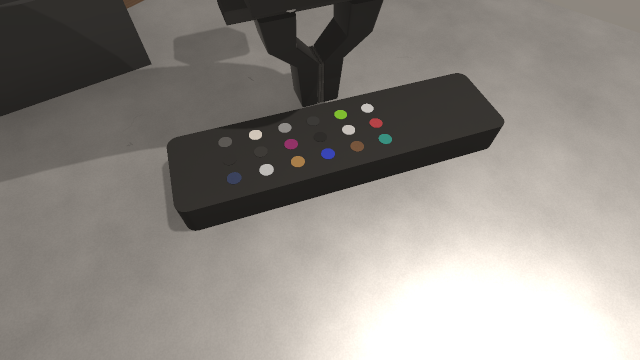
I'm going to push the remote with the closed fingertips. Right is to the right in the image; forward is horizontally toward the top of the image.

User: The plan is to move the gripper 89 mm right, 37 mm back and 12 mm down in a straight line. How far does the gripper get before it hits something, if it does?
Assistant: About 12 mm
